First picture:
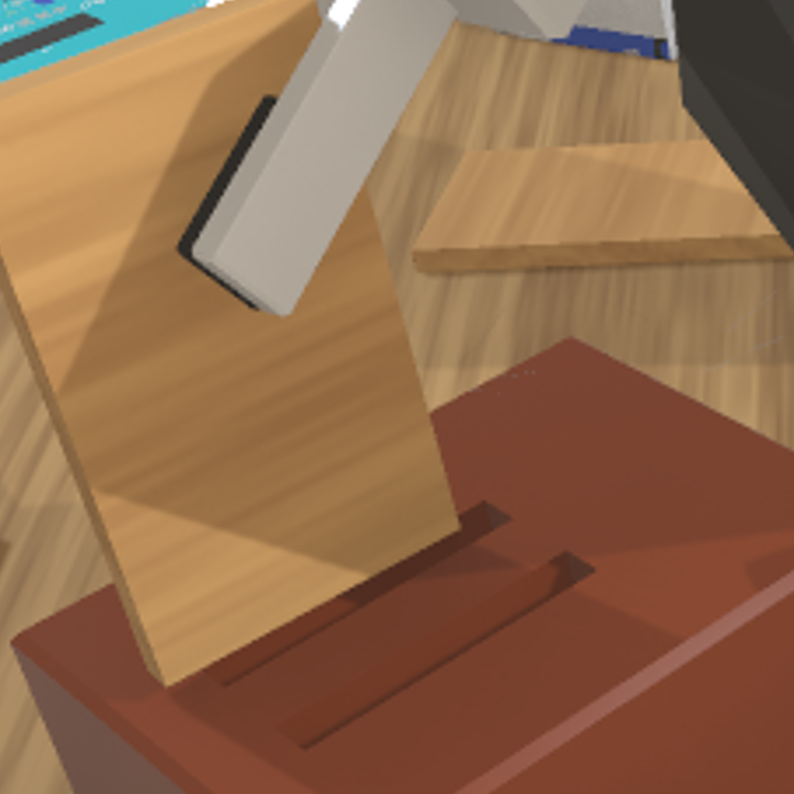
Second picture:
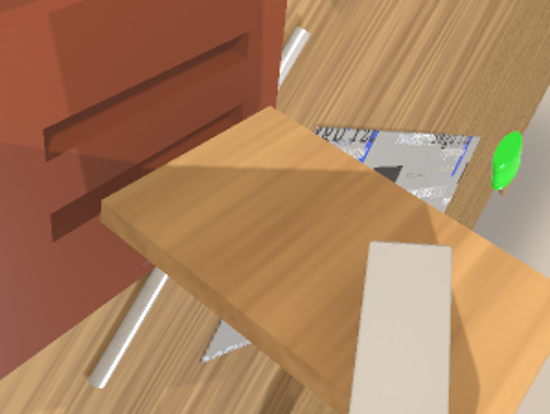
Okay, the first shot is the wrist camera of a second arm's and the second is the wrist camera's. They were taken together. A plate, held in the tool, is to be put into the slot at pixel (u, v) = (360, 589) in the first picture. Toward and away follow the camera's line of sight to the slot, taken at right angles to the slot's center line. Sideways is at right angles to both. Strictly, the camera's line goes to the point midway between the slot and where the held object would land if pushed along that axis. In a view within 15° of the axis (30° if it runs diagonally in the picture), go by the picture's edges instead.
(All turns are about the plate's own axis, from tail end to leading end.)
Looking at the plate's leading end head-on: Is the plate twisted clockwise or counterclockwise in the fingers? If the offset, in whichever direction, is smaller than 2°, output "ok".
Counterclockwise
